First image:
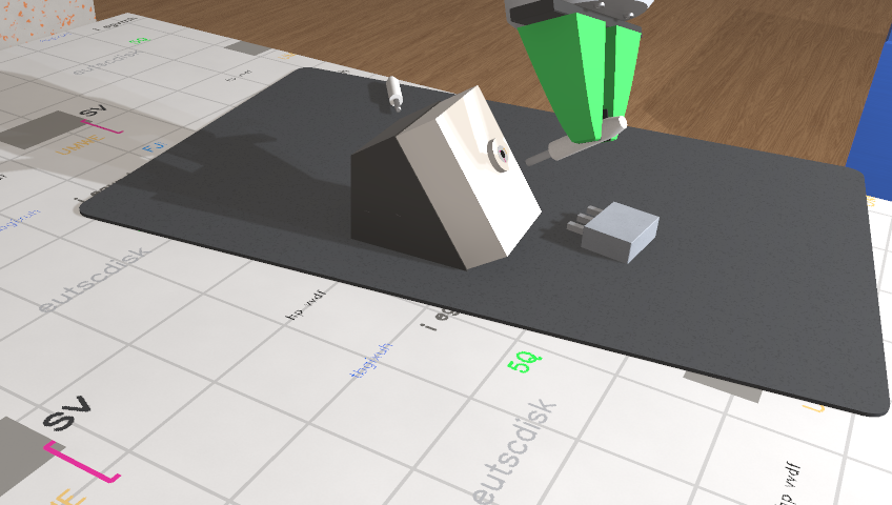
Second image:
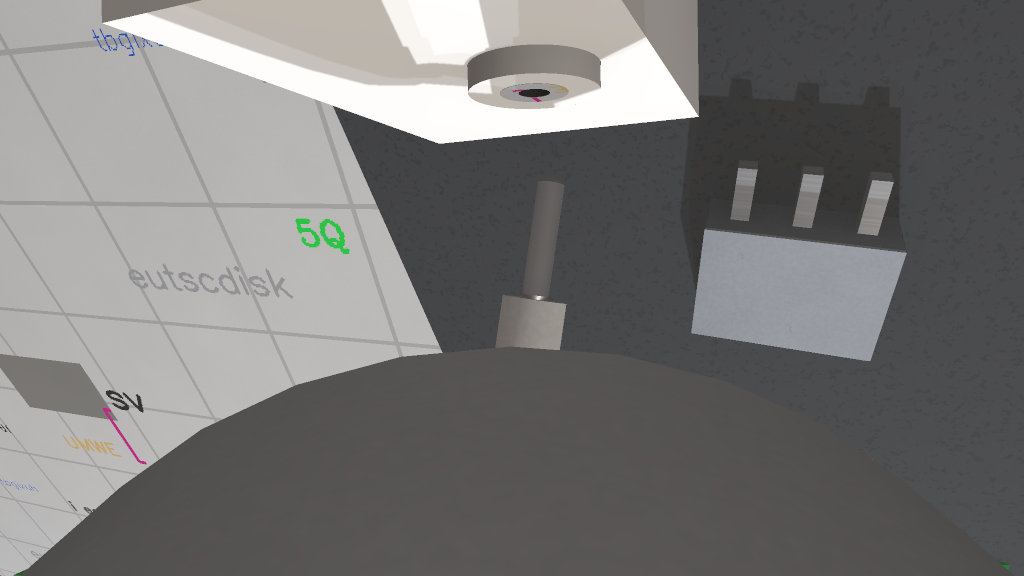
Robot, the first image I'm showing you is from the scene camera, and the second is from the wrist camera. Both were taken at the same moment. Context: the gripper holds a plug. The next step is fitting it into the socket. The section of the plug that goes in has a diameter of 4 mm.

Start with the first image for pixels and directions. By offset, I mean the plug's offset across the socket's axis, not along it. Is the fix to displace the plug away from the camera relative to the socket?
No

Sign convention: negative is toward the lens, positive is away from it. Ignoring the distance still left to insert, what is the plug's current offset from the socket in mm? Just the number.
1.2

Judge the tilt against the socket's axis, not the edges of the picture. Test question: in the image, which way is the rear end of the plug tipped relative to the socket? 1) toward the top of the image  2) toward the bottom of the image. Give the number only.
1

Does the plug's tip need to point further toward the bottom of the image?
No

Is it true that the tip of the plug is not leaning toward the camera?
Yes

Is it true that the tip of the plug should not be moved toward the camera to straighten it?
No

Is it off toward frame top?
No

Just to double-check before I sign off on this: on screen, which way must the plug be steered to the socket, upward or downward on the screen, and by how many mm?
Upward, 8.8 mm
